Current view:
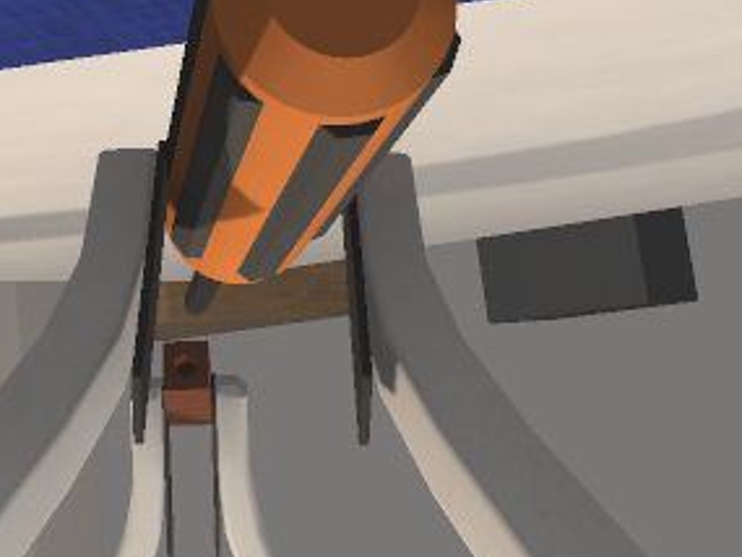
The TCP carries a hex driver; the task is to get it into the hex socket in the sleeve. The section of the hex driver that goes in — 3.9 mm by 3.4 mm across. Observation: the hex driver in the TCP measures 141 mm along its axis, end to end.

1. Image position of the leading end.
(195, 303)
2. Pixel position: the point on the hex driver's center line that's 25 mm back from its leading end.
(207, 276)
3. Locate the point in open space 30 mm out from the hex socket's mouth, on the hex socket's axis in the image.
(177, 309)
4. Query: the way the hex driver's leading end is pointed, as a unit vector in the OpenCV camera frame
[-0.12, 0.32, 0.94]
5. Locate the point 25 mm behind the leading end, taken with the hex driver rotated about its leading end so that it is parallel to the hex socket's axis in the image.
(188, 243)
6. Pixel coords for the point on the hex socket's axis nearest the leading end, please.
(173, 282)
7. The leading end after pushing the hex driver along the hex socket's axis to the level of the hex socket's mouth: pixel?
(204, 383)
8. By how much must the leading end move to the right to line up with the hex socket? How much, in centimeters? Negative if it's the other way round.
-0.29
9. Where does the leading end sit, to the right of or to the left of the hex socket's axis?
right
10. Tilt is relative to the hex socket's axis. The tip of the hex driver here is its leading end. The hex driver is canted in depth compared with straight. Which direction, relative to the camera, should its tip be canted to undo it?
Toward the camera
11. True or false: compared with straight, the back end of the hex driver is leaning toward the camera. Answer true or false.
true
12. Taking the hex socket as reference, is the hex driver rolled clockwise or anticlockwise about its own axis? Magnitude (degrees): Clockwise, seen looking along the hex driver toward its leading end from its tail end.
Unclear from this view: probably between 8° clockwise and 21° anticlockwise. A closer look or another angle would help.
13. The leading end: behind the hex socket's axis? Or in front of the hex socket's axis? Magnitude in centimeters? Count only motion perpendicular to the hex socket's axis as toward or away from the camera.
0.38 cm in front
